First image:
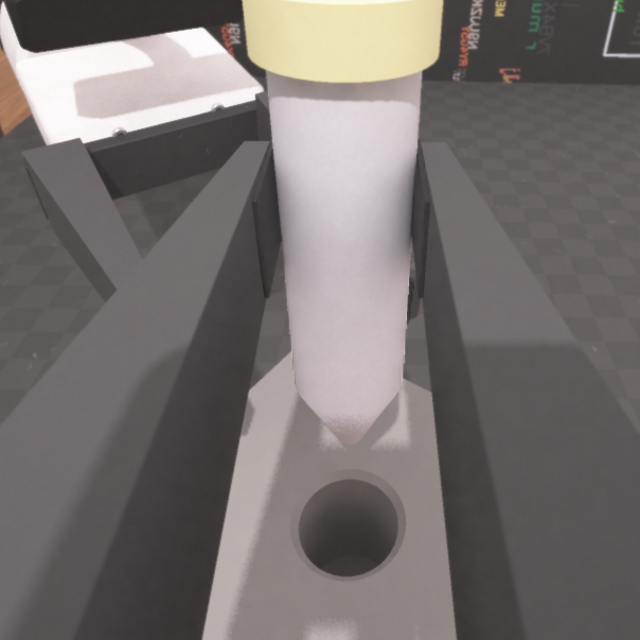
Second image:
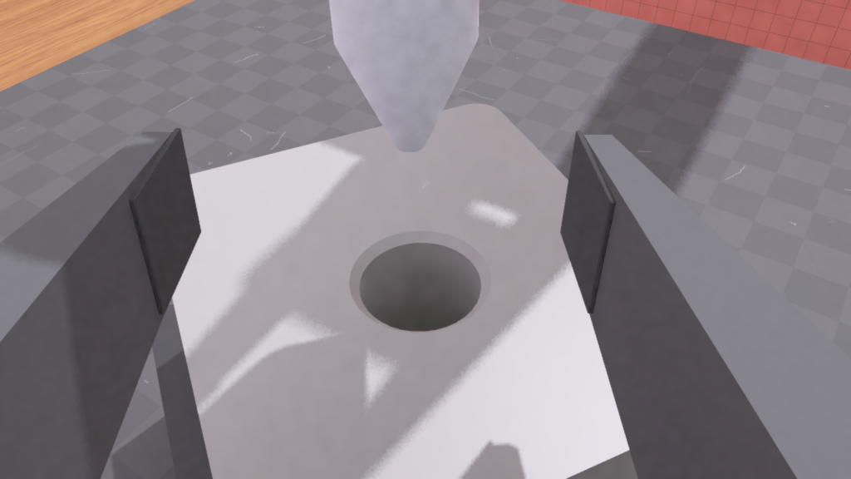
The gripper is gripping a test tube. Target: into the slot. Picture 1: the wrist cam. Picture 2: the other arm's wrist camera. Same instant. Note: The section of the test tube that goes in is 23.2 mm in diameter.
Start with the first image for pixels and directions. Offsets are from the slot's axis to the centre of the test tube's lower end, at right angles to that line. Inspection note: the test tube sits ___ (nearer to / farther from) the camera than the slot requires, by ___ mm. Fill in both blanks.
Farther from, 0.7 mm
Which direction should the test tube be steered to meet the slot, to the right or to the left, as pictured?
It should be steered to the left.
